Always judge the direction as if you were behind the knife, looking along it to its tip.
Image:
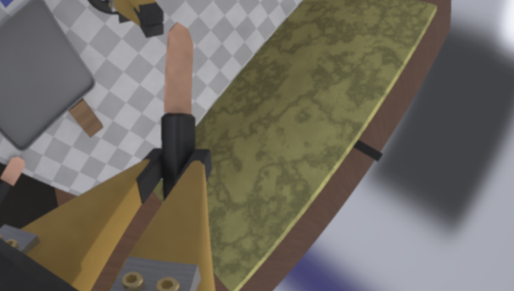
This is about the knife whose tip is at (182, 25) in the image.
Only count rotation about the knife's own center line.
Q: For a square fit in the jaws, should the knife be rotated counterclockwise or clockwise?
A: Clockwise
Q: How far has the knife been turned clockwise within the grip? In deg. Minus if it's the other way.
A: -13
